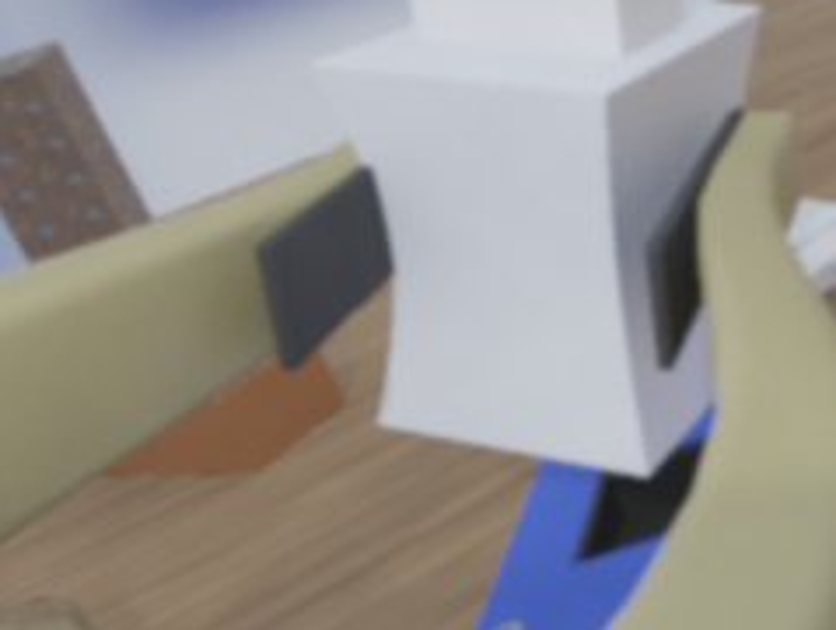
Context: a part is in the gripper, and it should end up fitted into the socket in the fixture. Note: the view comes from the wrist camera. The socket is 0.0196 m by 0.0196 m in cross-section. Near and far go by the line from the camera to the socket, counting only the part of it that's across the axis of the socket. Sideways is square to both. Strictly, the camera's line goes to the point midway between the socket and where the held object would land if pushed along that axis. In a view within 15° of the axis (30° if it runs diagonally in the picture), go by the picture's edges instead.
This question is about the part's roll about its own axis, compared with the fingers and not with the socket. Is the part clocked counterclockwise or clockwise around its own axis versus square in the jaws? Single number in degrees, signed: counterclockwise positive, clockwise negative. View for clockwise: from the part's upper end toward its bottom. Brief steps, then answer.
Across its bottom, its midline runs from [546, 408] to [659, 429]
Square in the fingers, that would run from [538, 418] to [666, 418]
So it's rolled about 16° clockwise
=> -16
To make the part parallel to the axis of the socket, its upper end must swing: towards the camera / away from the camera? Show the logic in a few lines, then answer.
If it were straight, the part would be seen about 64° from end-on
It's seen about 57° from end-on
Its upper end leans 64 - 57 = 7° towards the camera, so its bottom points away from the camera
=> away
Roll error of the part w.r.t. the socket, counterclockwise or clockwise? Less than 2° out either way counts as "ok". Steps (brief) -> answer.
Across its bottom, its midline runs from [546, 408] to [659, 429]
Matched to the socket, that would run from [535, 424] to [668, 413]
So it's rolled about 24° clockwise
=> clockwise
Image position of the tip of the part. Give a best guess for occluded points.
[602, 418]
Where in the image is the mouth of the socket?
[661, 490]
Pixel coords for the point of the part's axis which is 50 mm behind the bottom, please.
[557, 63]
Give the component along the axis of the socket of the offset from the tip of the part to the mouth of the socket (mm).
13.0 mm
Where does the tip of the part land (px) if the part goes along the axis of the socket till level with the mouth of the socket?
[636, 497]
